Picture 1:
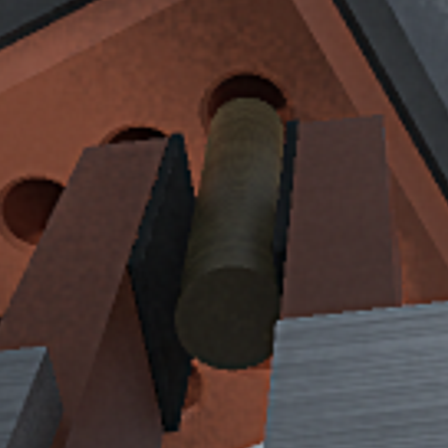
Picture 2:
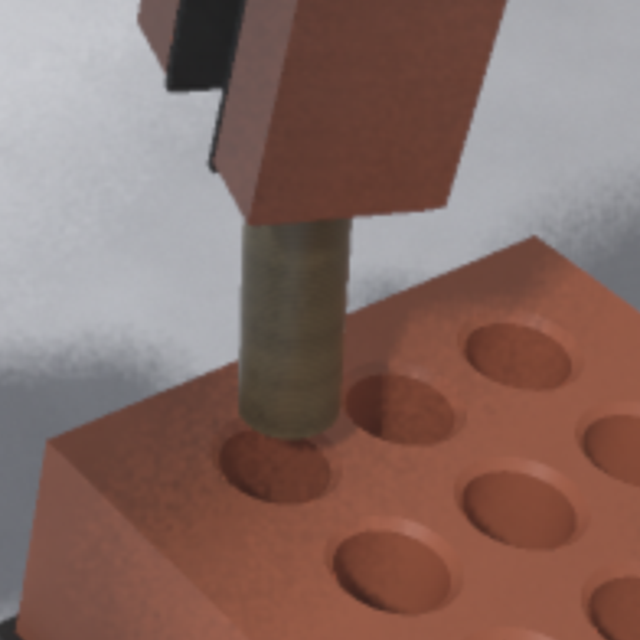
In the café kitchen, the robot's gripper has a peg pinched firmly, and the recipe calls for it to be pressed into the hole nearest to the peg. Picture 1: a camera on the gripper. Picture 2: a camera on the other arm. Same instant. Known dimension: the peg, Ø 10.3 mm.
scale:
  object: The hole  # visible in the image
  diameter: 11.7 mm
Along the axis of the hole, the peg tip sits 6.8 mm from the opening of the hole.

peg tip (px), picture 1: [246, 133]
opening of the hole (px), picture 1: [247, 113]
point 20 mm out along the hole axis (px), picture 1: [235, 173]
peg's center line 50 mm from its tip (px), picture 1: [236, 268]
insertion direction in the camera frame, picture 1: [-0.05, -0.39, 0.92]
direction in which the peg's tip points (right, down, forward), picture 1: [-0.11, -0.25, 0.96]
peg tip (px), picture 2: [288, 406]
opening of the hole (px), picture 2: [276, 458]
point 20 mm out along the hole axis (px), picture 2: [314, 309]
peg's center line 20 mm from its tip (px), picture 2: [296, 246]
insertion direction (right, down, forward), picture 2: [-0.04, 0.73, 0.69]
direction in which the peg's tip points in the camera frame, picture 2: [0.11, 0.76, 0.65]
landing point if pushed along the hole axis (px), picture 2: [276, 455]
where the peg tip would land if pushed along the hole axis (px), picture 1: [250, 114]
